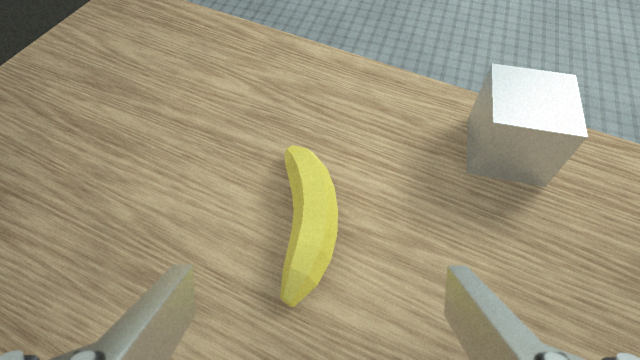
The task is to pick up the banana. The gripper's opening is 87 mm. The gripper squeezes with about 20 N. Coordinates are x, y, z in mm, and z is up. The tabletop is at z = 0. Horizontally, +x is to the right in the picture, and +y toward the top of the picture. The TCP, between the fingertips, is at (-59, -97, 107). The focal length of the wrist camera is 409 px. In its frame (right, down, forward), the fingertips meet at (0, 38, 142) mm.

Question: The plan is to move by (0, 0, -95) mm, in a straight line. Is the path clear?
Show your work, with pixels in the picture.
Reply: Path of the gripper's tip: (319, 290) to (319, 349)
Height above the table: 107 mm to 12 mm
Nothing is in the way.
Answer: Yes

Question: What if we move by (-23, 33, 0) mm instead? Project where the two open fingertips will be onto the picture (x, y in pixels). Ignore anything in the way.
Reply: (150, 207) and (372, 208)

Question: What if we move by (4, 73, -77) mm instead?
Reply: (254, 214) and (398, 215)
